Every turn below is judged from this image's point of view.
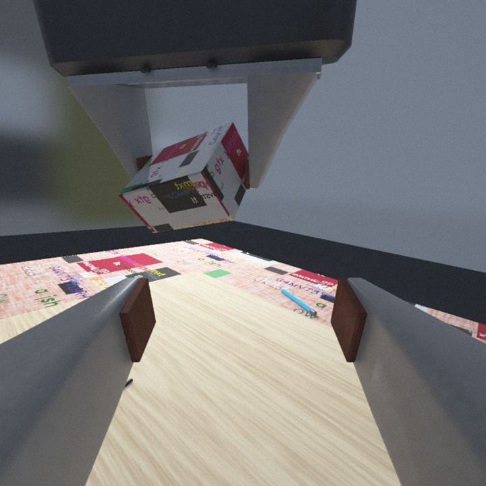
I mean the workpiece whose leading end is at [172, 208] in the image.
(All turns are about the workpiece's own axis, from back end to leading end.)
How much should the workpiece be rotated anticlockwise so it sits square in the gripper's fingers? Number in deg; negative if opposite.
-19
